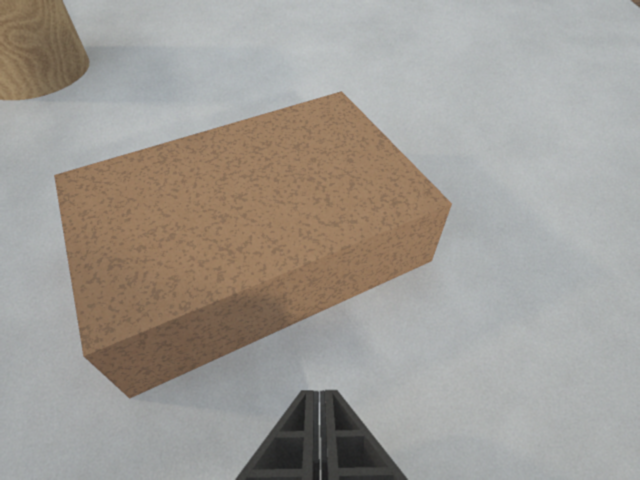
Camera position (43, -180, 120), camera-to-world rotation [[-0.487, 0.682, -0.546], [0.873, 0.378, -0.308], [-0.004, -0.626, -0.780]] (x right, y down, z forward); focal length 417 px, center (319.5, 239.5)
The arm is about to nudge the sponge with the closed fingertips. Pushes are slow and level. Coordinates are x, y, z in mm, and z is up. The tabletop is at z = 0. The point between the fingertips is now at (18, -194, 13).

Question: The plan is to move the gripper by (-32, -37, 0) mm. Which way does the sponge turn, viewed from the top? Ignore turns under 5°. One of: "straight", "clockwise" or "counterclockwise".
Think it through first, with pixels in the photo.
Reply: The push goes from (319, 420) to (266, 265).
In the photo, it goes mostly up.
The center of mass is at (252, 220).
The push's line passes through the center of mass.
Pushing up, through the center of mass, slides it with almost no turn.
Answer: straight

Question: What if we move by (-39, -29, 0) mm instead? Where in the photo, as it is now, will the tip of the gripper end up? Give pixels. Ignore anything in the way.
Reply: (299, 260)

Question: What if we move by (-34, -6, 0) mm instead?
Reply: (358, 305)
